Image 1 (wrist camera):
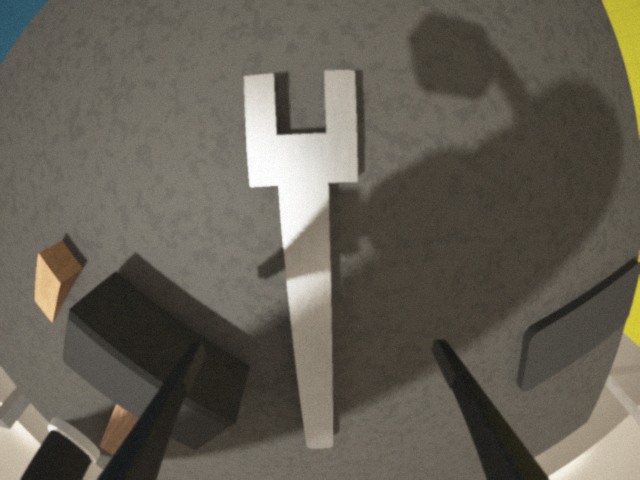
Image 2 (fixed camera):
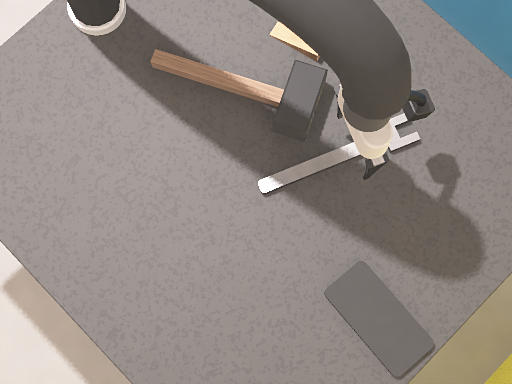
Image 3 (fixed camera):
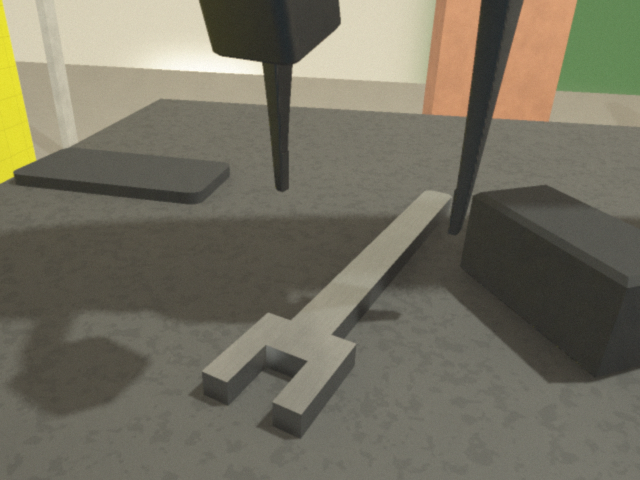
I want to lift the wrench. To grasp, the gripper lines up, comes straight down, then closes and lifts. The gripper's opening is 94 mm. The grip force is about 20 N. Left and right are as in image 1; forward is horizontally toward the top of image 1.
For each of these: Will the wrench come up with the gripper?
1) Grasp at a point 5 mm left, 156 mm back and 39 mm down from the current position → No
